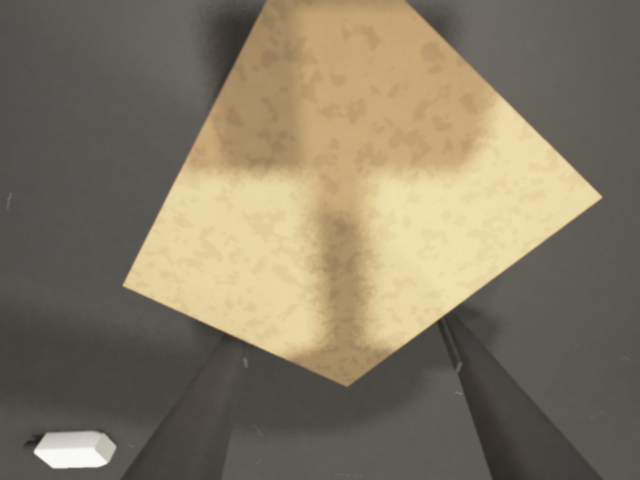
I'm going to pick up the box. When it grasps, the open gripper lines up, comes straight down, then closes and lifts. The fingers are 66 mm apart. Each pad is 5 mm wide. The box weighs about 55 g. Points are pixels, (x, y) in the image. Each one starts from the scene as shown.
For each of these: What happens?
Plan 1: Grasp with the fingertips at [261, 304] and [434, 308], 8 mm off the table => A finger catches its edge, and pushes it aside.
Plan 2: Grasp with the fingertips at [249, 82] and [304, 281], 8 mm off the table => A finger hits the box on the way in.
